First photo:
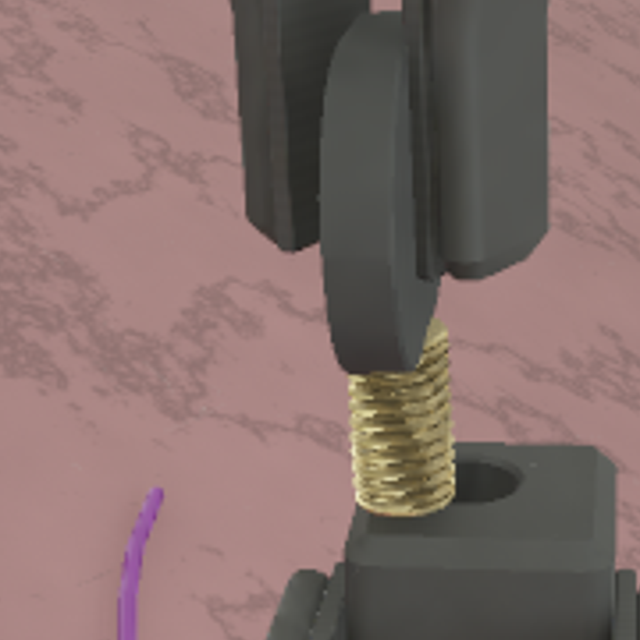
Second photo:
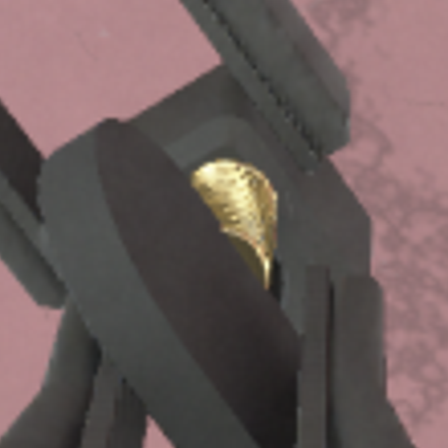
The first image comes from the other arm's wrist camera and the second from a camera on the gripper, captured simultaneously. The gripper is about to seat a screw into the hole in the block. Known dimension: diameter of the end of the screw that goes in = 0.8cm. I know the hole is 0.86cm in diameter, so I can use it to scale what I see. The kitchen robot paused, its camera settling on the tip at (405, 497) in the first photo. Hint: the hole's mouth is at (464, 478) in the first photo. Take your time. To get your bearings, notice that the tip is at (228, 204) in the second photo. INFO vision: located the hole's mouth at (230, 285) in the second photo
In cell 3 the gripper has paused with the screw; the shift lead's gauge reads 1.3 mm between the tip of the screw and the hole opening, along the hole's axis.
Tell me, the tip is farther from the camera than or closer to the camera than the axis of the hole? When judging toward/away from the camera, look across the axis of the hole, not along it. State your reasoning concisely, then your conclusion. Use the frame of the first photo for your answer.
The first photo: tip at (405, 497), hole at (464, 478)
The second photo: tip at (228, 204), hole at (230, 285)
Let g be the gap along the axis, d the offset away from the first photo's camera, and s the offset to the right in the first photo
s ≈ -4.7 mm
In the first photo it looks -1.4 mm out along the axis: 0.9 g + 0.43 d + 0.01 s = -1.4
In the second photo it looks -1.5 mm across the axis (right is positive): 0.77 d - 0.64 s = -1.5
Solving: g = 1.3 mm, d = -5.9 mm
Answer: closer
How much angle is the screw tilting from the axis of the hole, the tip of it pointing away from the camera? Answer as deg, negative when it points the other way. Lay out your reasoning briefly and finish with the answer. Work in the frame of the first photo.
If it were straight, the screw would be seen about 64° from end-on
It's seen about 65° from end-on
Its back end leans 65 - 64 = 1° farther from the camera, so its tip points closer to the camera
Answer: -1
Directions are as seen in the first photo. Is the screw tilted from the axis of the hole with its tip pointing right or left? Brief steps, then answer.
Tip at (405, 497)
30 mm back along its center line: (386, 122)
If it were straight, that would be at (397, 123)
The difference has a component of 11.3 px left
At about 13.91 px/mm, that's 11.3 / 13.91 = 0.8 mm
Its back end leans asin(0.8 / 30) = 2° that way, so its tip points right
Answer: right
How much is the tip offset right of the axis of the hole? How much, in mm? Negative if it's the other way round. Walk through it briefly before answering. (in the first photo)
Tip at (405, 497), hole at (464, 478)
Gap along the axis ≈ 1.3 mm
Pushed straight in, it lands at (405, 512)
Its miss has a component of 59.8 px left
Scale that way ≈ 12.6 px/mm
Offset = 59.8 / 12.6 = 4.7 mm
Answer: -4.7
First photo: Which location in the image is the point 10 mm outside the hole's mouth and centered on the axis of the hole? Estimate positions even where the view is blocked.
(463, 364)
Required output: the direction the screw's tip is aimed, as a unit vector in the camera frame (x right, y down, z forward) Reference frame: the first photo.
[0.01, 0.89, 0.45]
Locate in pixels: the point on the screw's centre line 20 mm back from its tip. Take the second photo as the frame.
(212, 310)
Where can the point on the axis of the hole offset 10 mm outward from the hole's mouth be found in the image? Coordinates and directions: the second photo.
(220, 338)
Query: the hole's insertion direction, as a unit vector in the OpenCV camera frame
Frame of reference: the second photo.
[0.04, -0.38, 0.92]
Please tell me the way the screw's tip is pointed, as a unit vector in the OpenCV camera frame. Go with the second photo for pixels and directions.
[0.01, -0.37, 0.93]
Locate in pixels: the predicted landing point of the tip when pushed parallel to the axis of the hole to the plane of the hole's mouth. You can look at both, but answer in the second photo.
(229, 198)
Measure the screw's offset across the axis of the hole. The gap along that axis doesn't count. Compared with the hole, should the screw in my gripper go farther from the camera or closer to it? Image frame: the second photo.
It should go farther from the camera.
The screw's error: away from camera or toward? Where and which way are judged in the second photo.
Toward the camera.
